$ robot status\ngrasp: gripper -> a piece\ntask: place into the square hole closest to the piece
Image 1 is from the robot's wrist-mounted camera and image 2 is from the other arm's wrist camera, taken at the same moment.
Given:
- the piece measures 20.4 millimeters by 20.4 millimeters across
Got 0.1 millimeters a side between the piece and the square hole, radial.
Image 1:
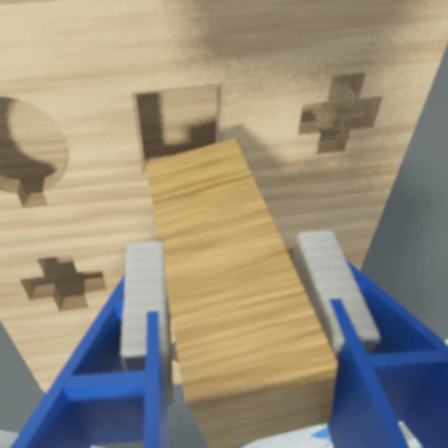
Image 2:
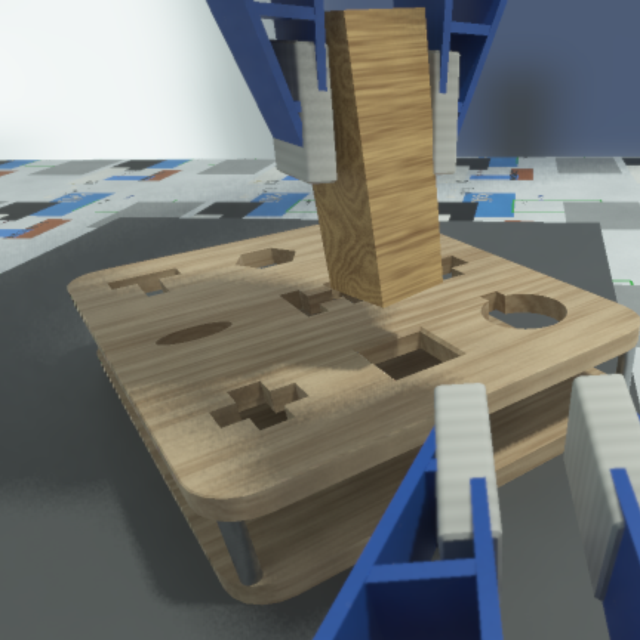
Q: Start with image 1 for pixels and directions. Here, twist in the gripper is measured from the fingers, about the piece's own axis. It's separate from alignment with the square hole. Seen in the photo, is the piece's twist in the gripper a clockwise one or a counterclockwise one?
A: It's a counterclockwise twist.
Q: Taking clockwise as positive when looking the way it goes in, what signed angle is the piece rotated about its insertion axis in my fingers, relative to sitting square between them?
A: -10°
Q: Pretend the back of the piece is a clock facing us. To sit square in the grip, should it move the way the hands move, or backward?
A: It should move the way the hands move, 10°.
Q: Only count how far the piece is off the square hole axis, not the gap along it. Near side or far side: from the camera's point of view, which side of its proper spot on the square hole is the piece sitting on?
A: Far side
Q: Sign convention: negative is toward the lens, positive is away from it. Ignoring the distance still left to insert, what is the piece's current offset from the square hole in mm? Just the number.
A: 5.3
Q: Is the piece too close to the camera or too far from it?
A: Too far
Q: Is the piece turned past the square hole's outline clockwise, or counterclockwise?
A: counterclockwise
